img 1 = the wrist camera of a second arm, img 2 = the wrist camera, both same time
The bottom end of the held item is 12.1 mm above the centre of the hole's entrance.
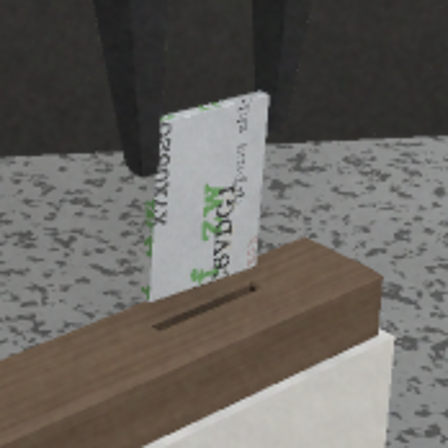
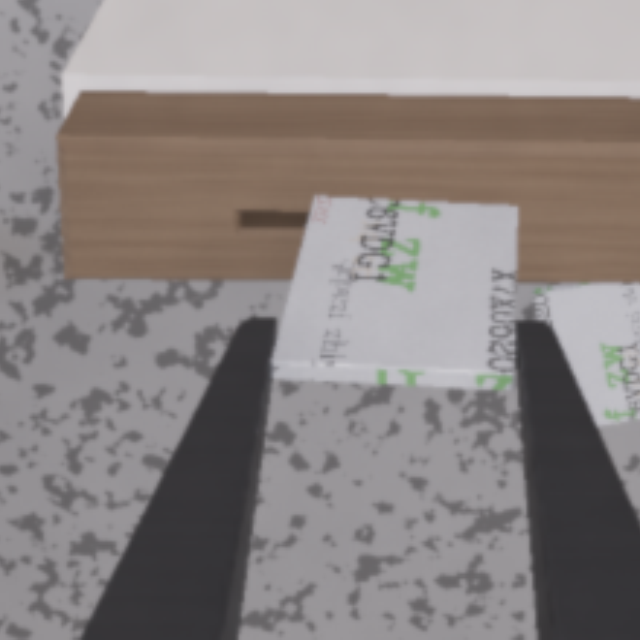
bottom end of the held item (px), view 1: (199, 282)
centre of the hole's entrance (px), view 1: (206, 305)
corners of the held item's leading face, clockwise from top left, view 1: (141, 298), (247, 262), (255, 267), (149, 303)
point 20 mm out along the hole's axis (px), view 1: (209, 205)
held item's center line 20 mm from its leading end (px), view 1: (206, 174)
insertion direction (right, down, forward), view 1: [-0.01, 0.91, 0.42]
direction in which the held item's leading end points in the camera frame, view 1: [-0.04, 0.92, 0.39]
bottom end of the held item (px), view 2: (416, 208)
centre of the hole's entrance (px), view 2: (334, 222)
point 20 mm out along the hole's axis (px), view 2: (320, 314)
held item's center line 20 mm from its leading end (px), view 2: (402, 306)
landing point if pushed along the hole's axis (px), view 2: (419, 158)
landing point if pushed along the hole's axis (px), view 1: (197, 344)
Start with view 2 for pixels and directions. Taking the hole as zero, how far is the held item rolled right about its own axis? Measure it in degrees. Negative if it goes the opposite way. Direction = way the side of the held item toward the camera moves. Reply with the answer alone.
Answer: +1
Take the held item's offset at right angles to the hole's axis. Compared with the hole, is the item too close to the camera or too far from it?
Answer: Too close
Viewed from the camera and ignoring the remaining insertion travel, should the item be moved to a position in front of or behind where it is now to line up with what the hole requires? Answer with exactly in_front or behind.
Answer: behind
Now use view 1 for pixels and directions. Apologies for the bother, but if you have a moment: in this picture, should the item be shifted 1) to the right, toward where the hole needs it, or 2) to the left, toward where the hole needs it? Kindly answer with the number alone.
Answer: 1
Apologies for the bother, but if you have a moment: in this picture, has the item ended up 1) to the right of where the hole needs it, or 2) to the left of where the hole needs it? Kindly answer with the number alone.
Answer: 2
